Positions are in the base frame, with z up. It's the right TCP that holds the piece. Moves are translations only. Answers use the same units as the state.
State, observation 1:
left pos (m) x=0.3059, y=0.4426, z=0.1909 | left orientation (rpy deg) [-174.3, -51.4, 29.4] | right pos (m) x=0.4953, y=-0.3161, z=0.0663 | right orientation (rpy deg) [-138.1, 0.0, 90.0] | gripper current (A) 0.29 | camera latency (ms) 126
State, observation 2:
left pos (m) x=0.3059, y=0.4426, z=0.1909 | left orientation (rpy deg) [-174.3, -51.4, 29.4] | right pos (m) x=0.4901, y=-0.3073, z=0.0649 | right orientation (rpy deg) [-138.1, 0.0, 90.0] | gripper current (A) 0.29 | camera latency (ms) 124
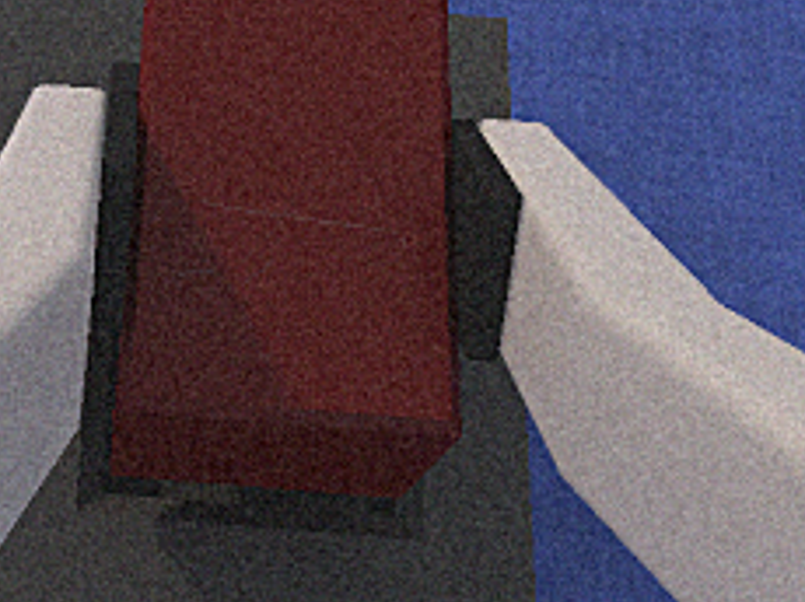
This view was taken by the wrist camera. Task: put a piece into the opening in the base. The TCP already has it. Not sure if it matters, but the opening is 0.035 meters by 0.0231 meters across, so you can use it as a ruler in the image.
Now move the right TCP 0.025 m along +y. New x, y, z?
x=0.4901, y=-0.2823, z=0.0649
